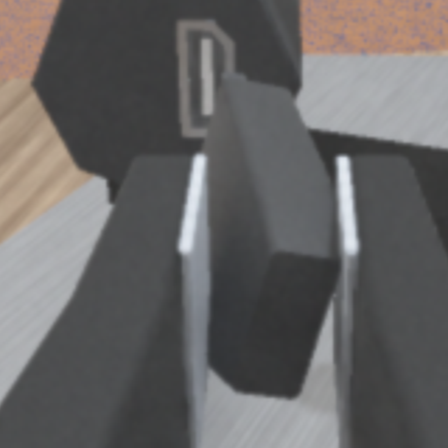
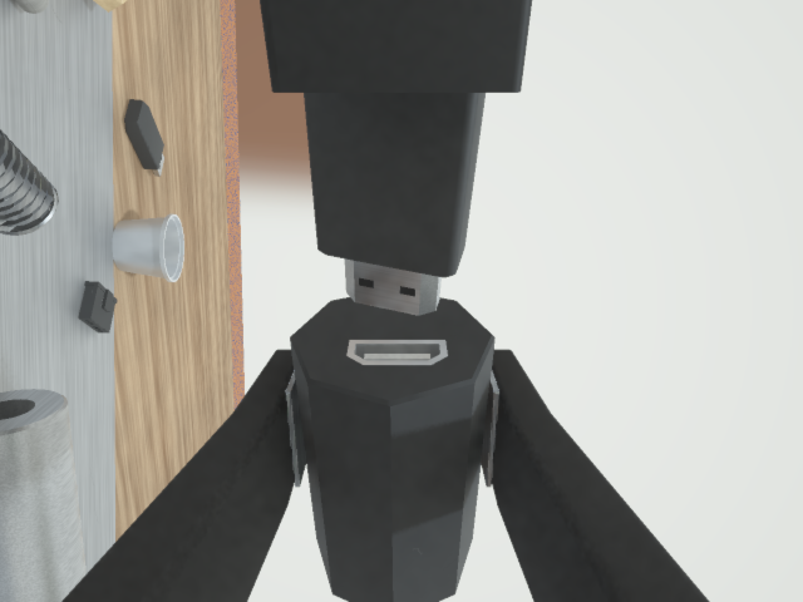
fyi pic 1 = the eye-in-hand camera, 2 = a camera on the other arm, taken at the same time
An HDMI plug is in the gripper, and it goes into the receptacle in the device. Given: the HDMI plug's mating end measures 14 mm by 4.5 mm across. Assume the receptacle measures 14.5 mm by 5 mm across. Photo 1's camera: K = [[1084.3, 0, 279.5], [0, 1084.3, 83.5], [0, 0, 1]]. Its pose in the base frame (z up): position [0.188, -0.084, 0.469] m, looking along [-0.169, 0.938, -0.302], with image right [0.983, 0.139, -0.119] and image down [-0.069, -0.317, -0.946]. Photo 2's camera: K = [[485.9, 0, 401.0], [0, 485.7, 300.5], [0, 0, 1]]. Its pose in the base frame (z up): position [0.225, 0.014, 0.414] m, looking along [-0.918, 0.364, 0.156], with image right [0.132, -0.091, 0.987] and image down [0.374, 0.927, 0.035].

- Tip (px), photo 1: (226, 124)
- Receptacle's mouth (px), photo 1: (206, 80)
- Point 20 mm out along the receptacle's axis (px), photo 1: (194, 148)
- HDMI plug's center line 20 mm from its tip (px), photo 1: (248, 200)
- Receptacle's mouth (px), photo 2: (397, 352)
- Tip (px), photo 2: (390, 301)
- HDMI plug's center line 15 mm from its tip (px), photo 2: (392, 212)
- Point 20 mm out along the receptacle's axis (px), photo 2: (396, 241)
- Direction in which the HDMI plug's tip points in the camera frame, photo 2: [-0.03, 0.78, 0.63]
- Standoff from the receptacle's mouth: 11.7 mm
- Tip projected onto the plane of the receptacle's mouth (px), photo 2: (391, 364)
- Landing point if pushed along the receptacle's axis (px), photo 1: (231, 86)

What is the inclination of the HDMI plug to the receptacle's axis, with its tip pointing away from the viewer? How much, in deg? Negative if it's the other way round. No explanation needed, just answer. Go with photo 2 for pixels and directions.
10

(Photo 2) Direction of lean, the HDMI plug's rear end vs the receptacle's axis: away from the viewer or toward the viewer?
Toward

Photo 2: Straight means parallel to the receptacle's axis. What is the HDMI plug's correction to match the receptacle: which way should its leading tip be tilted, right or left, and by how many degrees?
Right, 2 degrees

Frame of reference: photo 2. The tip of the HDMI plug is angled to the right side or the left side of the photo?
It is angled to the left side.

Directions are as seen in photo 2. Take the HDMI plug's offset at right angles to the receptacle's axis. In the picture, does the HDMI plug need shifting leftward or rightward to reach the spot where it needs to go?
It needs shifting rightward.

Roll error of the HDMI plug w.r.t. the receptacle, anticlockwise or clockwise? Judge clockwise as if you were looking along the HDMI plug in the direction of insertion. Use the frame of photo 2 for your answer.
Clockwise

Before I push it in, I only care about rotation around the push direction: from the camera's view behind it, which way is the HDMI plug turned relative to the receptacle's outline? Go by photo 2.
Clockwise

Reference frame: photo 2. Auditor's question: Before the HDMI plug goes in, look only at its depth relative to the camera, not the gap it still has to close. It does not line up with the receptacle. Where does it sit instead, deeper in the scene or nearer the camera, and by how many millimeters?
Nearer the camera, 3.3 mm

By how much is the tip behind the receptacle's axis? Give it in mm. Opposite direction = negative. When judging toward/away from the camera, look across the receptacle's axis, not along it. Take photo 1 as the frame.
0.4

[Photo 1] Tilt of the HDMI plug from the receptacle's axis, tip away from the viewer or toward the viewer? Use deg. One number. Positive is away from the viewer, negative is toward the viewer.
3

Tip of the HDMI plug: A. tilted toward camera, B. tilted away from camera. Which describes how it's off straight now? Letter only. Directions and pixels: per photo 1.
B
